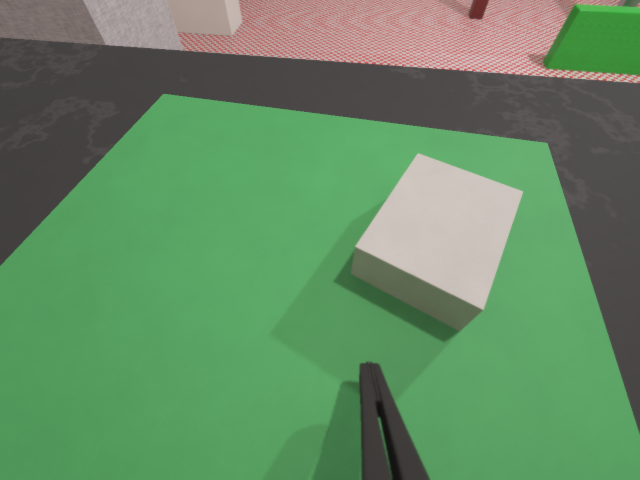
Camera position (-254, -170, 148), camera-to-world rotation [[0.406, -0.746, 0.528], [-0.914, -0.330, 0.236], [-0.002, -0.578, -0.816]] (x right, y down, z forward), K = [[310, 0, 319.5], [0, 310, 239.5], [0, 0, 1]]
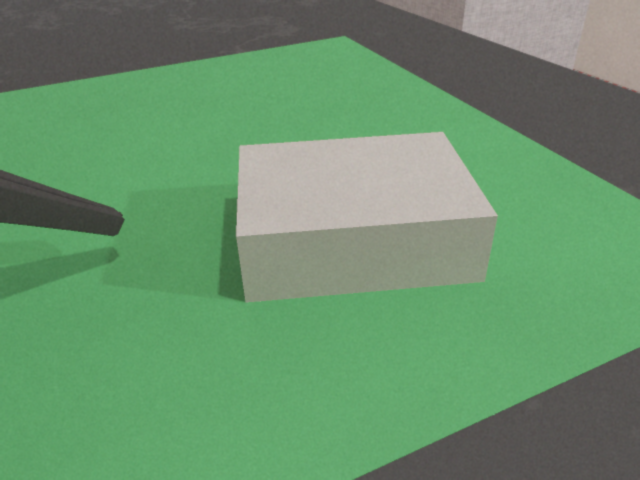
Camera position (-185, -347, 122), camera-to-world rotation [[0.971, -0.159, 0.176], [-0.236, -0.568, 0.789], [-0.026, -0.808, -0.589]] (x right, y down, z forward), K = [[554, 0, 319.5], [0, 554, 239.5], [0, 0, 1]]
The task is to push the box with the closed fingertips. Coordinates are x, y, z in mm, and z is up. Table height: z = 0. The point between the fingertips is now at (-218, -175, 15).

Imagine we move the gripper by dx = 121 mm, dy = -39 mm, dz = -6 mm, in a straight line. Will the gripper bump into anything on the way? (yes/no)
yes
